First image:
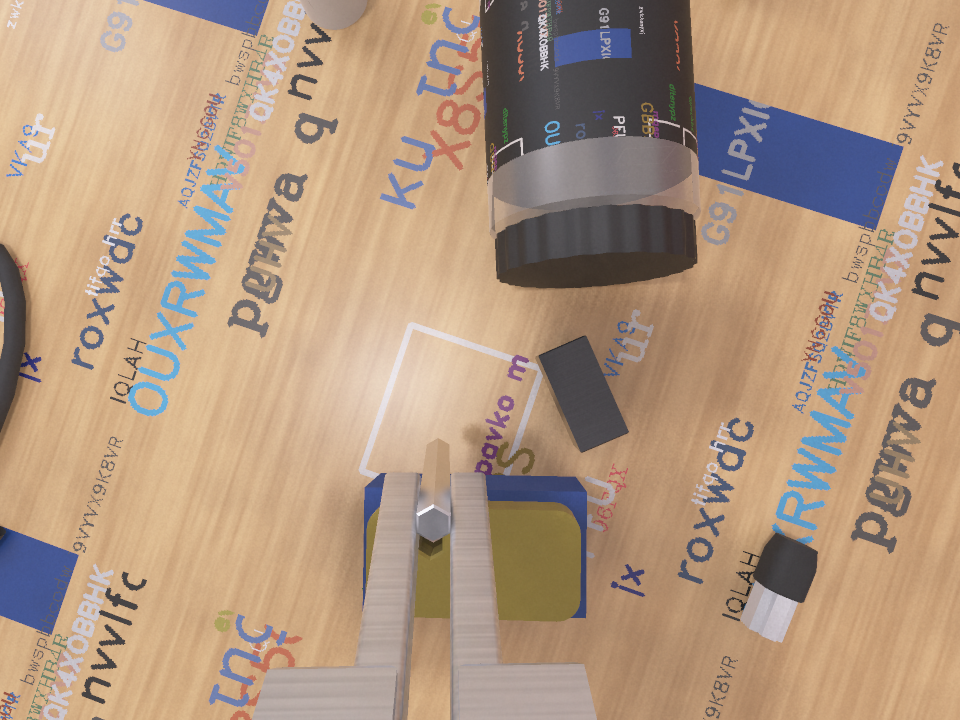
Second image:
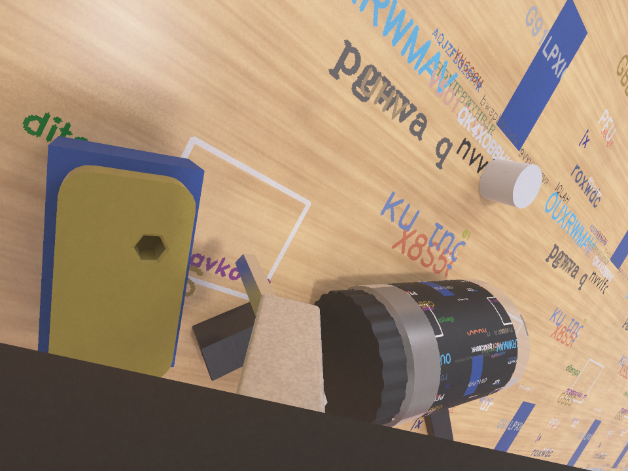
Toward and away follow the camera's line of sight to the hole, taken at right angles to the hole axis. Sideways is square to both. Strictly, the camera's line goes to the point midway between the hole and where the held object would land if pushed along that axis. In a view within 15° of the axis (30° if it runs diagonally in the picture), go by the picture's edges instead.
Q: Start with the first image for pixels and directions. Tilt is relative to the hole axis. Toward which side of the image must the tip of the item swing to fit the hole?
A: Right
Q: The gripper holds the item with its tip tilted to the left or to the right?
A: The tip is tilted to the left.
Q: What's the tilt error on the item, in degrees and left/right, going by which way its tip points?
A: 5° left
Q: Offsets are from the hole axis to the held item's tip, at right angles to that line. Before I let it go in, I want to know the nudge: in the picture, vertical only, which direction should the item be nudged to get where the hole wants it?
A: Down
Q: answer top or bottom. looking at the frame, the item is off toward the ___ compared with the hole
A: top
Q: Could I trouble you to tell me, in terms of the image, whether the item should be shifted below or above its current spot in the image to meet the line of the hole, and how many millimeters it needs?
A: Below, 27.8 mm
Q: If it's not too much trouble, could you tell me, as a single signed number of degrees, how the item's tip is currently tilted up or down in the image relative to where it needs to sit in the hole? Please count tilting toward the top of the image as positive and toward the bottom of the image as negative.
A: +6°
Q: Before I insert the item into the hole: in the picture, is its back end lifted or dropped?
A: Dropped
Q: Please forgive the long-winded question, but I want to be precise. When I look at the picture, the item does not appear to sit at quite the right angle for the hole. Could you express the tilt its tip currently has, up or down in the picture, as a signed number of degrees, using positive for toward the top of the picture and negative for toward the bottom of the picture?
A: +6°
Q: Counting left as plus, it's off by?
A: -2.5 mm
